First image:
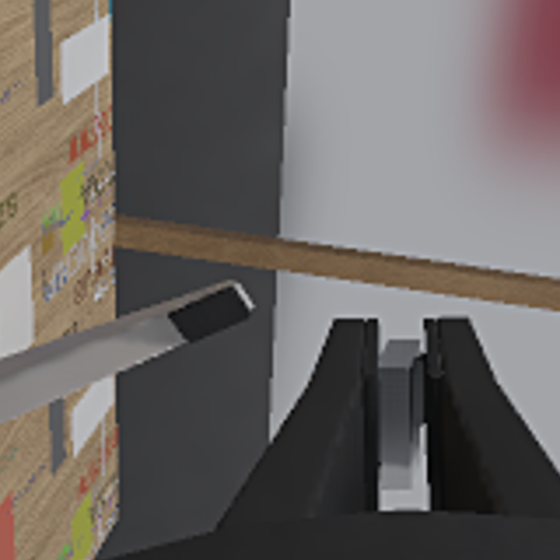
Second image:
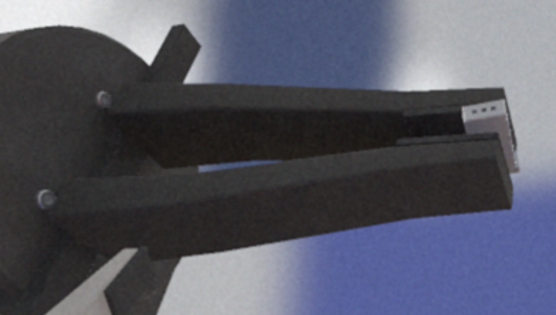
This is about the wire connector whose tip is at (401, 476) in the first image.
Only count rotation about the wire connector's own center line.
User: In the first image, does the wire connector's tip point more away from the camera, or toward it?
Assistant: away
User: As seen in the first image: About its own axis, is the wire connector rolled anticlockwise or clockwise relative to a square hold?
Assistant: clockwise
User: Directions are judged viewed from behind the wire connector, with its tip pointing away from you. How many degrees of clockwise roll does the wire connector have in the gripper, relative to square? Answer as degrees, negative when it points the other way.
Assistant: 10
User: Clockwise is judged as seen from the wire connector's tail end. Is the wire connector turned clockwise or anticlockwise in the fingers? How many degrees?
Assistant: 10 degrees clockwise
